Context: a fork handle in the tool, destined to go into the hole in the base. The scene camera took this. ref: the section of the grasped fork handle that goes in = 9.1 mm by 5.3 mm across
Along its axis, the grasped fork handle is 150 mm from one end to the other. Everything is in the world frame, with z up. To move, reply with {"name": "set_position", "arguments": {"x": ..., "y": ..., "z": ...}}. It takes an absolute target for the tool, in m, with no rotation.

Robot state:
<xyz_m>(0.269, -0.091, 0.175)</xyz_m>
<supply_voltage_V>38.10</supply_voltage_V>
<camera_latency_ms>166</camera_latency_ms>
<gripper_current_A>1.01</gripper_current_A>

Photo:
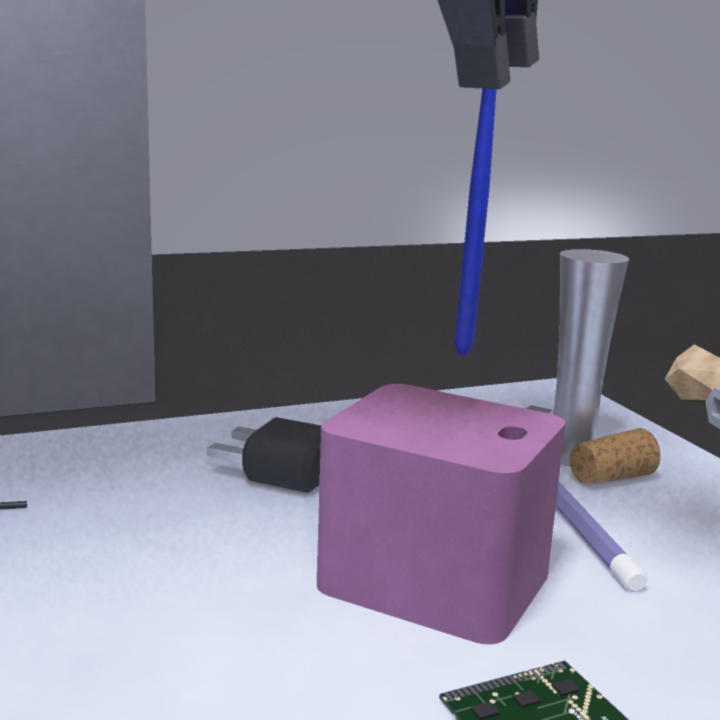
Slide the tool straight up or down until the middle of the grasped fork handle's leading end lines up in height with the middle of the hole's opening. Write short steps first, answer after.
Now at (0.269, -0.091, 0.175)
Move by (0.000, 0.000, -0.023)
x: 0.269 + 0.000 = 0.269
y: -0.091 + 0.000 = -0.091
z: 0.175 - 0.023 = 0.152
=> {"name": "set_position", "arguments": {"x": 0.269, "y": -0.091, "z": 0.152}}

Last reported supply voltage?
38.10 V
